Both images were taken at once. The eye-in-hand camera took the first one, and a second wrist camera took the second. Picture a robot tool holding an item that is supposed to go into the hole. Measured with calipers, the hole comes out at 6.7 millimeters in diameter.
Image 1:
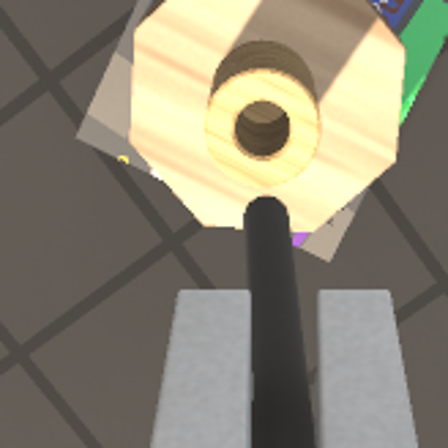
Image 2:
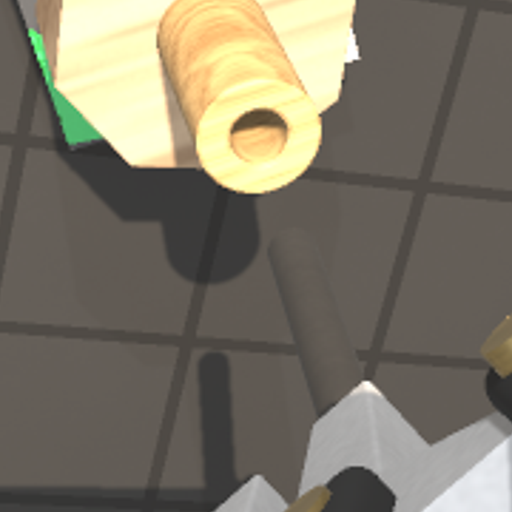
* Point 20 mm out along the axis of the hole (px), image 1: [262, 159]
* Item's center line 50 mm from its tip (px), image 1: [280, 398]
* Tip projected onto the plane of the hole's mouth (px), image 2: [232, 116]
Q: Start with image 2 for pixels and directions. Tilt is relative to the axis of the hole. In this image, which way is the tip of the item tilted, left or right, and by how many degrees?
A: Right, 3 degrees
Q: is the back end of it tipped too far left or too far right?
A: left
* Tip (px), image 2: [292, 250]
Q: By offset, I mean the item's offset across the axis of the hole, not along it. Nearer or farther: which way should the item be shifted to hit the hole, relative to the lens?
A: Farther
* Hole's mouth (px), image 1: [262, 129]
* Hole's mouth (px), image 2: [260, 138]
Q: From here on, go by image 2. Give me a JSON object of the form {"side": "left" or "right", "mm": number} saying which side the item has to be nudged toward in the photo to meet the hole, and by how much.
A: {"side": "right", "mm": 2}
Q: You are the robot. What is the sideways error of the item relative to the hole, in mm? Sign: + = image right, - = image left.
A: -2 mm
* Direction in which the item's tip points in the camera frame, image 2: [-0.21, -0.41, 0.89]
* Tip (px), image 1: [266, 217]
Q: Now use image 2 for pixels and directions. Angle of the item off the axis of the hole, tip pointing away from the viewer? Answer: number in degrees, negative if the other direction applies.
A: 4
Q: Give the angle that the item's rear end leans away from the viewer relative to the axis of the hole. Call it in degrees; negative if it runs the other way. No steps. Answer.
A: -4
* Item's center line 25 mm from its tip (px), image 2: [336, 384]
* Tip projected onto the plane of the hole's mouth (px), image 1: [266, 164]
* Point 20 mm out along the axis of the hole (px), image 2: [299, 223]
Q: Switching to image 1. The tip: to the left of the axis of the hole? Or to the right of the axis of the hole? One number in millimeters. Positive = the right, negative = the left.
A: 0
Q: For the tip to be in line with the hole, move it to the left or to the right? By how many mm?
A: 0 mm
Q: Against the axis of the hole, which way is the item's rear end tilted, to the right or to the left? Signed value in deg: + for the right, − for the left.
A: 1
